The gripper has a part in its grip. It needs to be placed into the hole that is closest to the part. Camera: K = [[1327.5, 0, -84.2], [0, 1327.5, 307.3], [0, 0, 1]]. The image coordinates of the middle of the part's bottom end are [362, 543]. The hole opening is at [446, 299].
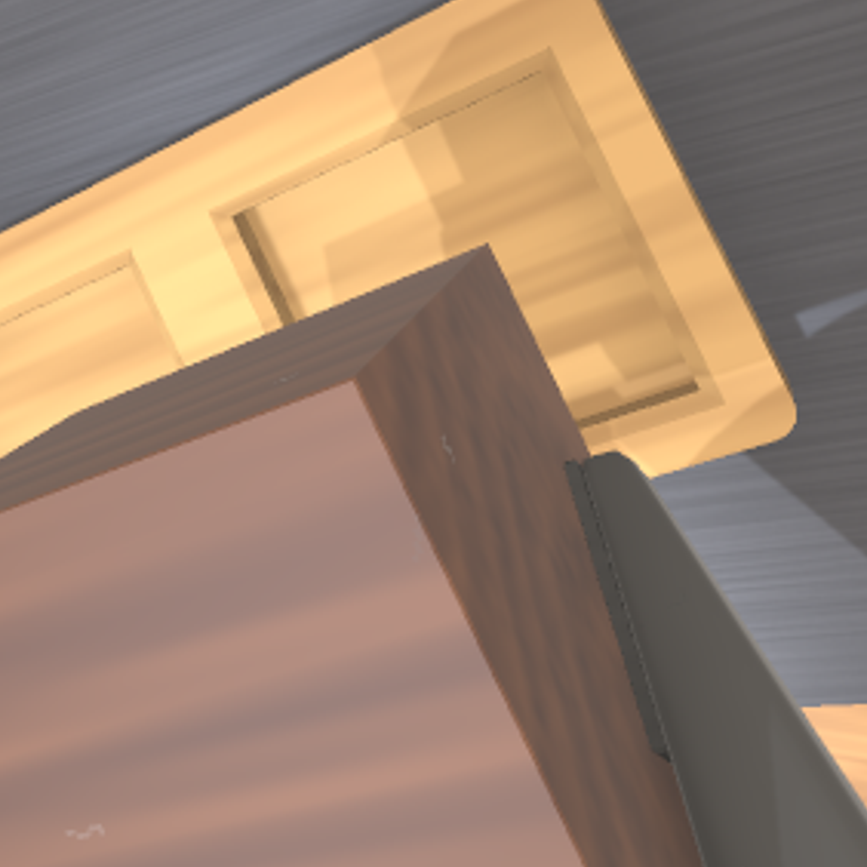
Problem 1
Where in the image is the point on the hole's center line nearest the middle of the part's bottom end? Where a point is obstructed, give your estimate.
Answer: [317, 435]

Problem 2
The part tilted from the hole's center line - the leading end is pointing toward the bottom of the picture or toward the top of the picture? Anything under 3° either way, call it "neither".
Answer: neither

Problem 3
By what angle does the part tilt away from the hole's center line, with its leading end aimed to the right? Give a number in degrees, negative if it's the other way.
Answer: 0

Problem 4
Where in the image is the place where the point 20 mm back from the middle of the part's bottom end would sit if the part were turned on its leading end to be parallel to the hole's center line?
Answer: [301, 636]

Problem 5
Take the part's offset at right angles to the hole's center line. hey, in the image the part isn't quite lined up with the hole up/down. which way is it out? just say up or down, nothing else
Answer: down

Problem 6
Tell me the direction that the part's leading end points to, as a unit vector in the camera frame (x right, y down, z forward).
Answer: [0.50, -0.18, 0.85]

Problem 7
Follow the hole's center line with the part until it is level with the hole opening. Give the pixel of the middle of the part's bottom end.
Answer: [476, 371]

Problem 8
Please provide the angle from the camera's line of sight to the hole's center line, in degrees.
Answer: 13°

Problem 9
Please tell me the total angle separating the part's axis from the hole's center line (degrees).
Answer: 0°
